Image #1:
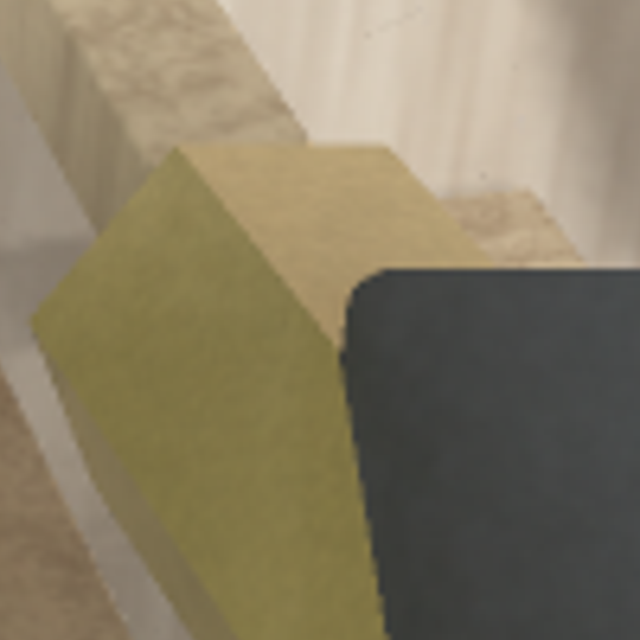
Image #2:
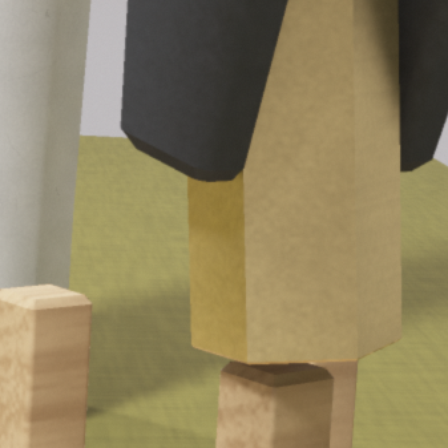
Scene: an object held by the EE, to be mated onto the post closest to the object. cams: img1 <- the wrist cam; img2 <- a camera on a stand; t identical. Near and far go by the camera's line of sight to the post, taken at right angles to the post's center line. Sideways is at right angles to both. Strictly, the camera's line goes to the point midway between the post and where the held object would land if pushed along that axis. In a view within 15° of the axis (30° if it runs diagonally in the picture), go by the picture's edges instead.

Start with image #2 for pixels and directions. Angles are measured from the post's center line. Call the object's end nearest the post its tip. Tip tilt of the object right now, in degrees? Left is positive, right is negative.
-4.8°

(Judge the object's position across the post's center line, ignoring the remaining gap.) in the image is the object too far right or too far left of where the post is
too far right

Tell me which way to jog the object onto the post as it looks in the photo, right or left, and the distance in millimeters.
Left, 2 millimeters
